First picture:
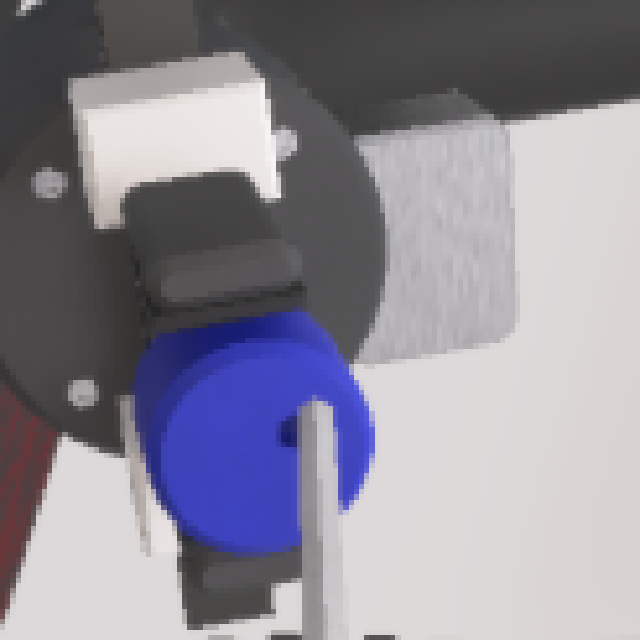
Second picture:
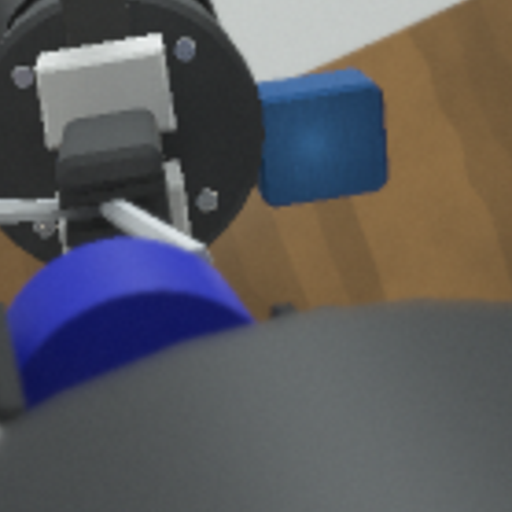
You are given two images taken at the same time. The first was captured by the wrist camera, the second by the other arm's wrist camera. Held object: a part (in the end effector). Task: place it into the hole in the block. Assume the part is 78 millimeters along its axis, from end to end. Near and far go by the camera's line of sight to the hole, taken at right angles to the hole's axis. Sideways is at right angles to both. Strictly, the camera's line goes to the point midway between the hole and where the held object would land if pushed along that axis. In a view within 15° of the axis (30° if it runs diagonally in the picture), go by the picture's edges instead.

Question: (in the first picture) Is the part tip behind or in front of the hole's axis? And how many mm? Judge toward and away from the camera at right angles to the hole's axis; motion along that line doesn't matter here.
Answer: in front, 10.4 mm
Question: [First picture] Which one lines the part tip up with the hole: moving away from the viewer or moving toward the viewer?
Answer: away
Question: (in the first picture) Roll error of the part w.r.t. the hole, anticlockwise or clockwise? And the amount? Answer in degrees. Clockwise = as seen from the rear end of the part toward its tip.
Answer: clockwise, 4.2°
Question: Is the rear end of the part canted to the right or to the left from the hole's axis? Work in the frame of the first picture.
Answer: left
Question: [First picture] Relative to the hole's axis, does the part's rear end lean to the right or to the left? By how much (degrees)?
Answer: left, 8.6°
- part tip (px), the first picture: (315, 416)
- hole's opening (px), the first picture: (295, 432)
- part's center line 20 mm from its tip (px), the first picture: (319, 494)
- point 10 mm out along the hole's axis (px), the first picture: (310, 463)
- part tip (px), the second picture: (197, 261)
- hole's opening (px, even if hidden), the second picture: (141, 317)
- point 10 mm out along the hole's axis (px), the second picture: (127, 289)
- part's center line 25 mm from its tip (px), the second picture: (161, 238)
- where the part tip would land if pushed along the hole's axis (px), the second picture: (239, 322)
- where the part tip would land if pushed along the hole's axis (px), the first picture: (279, 346)
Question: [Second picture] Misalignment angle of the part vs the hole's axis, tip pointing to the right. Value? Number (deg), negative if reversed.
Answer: 4.8
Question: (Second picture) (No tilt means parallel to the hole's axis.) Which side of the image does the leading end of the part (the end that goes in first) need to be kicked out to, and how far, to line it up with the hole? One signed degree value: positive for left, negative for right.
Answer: 4.8°
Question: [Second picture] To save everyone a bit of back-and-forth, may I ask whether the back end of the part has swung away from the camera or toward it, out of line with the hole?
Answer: Away
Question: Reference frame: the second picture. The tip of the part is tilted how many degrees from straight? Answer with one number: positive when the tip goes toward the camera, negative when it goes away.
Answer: +7.8°
